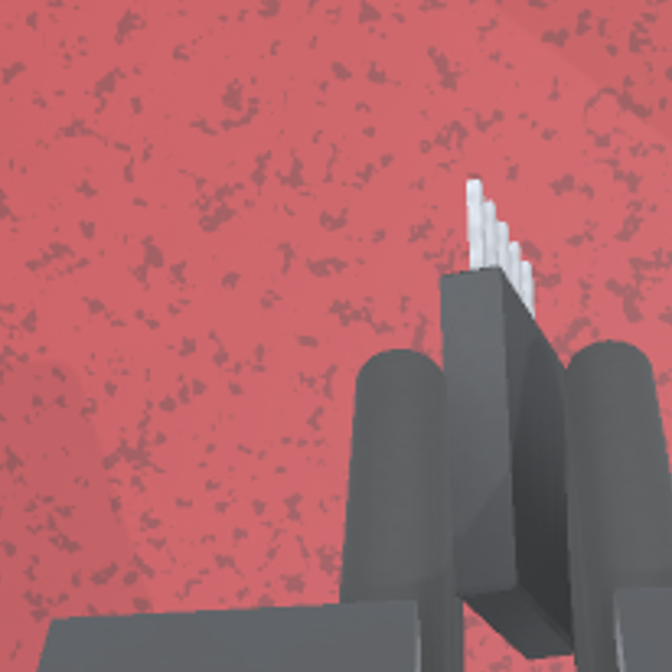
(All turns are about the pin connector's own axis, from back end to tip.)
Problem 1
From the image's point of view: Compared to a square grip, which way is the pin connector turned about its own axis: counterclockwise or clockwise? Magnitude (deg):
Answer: counterclockwise, 15°
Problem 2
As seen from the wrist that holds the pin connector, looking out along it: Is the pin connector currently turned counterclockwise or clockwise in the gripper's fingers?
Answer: counterclockwise
